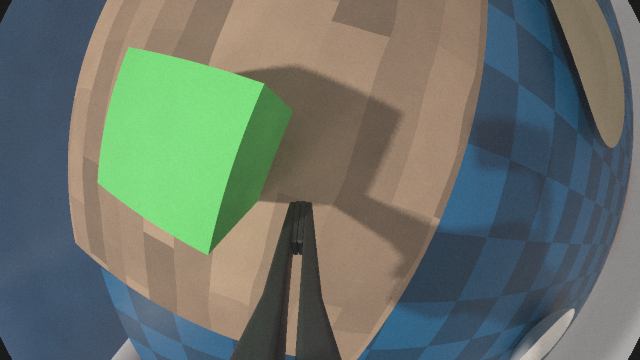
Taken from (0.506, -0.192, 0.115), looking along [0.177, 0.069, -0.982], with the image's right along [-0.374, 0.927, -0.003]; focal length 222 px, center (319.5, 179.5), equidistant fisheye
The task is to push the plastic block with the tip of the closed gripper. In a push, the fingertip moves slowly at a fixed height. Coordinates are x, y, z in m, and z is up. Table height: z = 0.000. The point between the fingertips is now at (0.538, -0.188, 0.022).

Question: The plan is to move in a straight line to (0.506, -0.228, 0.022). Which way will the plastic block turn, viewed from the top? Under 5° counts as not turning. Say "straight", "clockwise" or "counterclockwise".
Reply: counterclockwise
